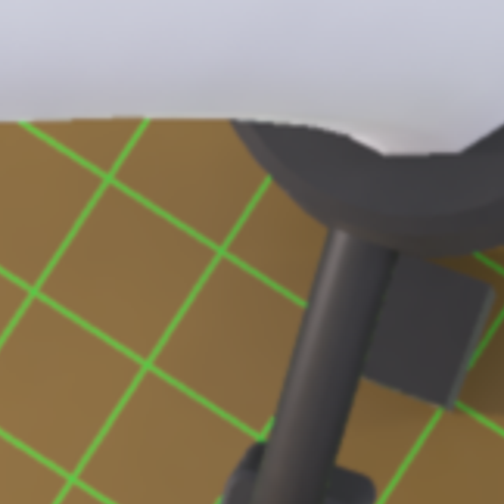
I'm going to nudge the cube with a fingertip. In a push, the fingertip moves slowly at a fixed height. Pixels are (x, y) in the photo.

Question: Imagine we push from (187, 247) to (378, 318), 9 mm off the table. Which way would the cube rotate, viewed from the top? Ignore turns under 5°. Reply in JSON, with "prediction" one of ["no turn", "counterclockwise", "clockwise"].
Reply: {"prediction": "no turn"}

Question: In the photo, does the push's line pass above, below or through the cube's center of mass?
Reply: Through it

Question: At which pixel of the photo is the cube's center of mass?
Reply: (410, 327)

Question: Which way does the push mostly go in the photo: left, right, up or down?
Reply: right
